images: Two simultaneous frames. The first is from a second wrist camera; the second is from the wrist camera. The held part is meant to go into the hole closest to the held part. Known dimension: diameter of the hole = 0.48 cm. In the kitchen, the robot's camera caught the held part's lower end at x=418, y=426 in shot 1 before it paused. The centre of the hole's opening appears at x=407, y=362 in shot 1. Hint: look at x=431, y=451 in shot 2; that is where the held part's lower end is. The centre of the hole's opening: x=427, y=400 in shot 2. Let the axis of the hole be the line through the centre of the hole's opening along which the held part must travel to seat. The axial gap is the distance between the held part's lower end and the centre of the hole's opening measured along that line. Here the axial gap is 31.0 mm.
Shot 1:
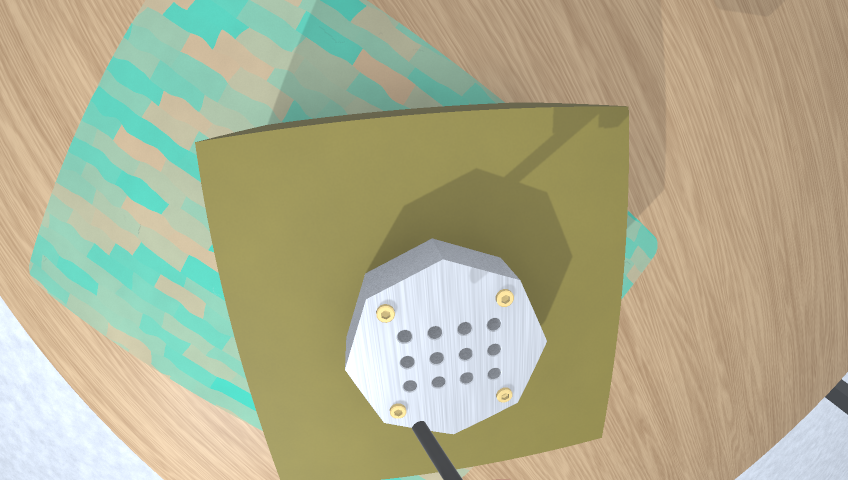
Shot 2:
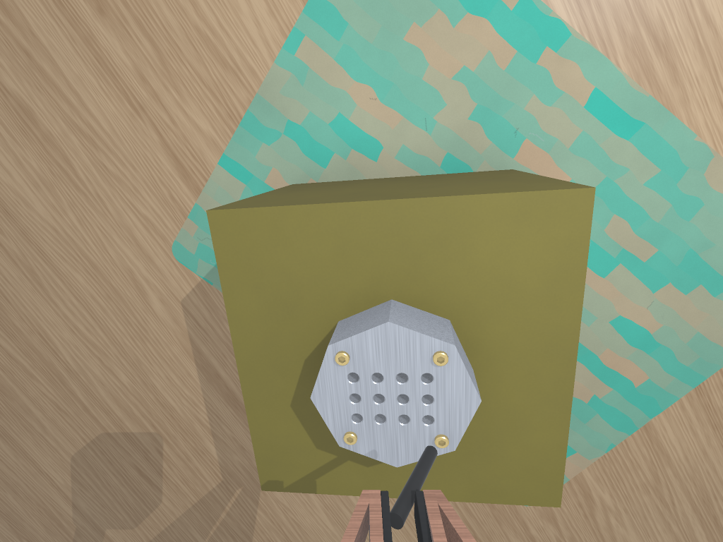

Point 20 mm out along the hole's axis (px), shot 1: x=414, y=396
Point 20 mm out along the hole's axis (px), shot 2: x=429, y=434
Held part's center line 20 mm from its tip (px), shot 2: x=412, y=488
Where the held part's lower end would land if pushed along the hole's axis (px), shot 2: x=427, y=394
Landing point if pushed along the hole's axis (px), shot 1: x=408, y=368
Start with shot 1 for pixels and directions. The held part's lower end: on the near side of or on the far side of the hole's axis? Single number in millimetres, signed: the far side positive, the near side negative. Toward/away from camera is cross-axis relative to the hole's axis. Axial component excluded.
2.6
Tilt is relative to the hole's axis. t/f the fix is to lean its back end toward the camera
true
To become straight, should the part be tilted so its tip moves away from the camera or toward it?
It should be tilted so its tip moves away from the camera.
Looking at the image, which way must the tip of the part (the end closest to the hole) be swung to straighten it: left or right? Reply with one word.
right
